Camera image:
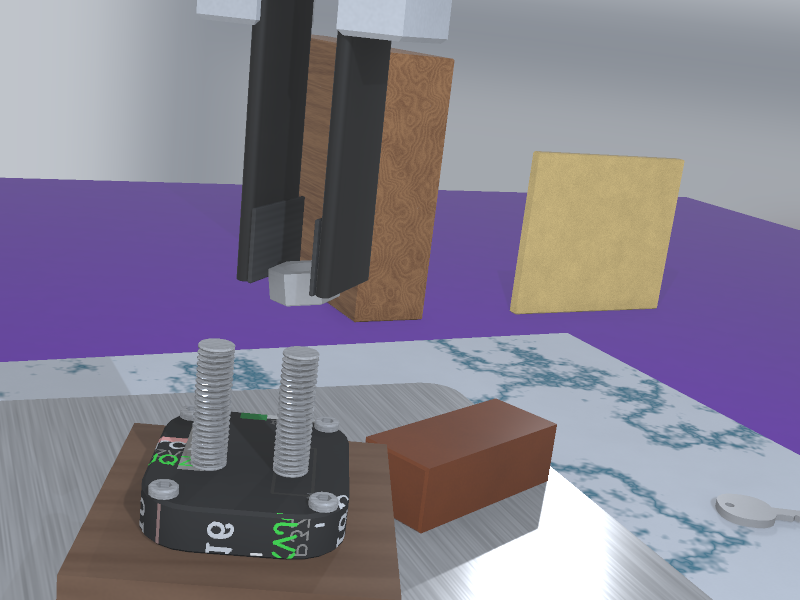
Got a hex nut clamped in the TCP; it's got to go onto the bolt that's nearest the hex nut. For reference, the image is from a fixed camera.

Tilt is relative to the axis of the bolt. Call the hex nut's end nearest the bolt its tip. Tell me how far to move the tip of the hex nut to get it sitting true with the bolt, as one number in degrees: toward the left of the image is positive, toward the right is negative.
9°
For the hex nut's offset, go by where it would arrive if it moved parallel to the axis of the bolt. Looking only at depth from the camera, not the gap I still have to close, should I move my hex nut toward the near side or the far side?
Toward the near side.
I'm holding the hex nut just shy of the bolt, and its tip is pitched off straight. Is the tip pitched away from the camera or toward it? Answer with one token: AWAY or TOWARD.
TOWARD
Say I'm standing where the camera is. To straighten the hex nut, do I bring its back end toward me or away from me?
Toward
